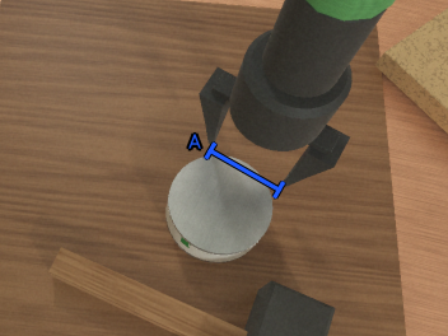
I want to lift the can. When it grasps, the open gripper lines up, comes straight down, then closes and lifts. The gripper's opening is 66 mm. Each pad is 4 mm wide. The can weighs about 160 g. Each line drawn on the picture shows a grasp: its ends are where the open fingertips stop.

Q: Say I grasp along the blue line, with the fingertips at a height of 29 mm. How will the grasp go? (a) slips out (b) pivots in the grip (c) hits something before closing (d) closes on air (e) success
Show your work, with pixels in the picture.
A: Open fingertips: (210, 150) and (279, 189)
Way in: clear.
The fingers overlap it by 6 mm from their tips.
They meet a corner or a slope.
That's too steep for friction to hold.
Answer: a
